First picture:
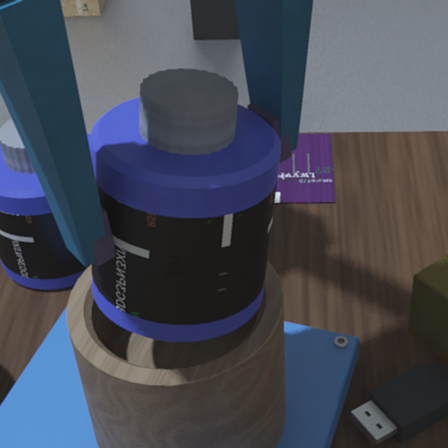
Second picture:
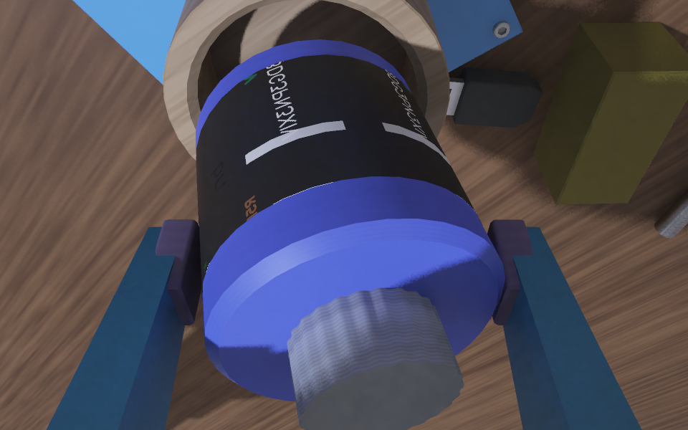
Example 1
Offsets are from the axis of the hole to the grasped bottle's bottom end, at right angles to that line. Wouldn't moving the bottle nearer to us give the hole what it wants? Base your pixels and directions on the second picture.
Yes

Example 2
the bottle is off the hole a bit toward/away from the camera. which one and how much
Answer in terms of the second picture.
away, 2.9 mm

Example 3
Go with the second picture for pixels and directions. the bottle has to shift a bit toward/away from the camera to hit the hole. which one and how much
toward, 2.9 mm

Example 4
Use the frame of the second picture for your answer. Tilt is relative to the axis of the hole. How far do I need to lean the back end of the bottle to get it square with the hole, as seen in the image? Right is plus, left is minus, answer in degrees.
-10°

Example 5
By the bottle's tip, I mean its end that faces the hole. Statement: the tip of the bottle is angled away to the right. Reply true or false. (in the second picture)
false
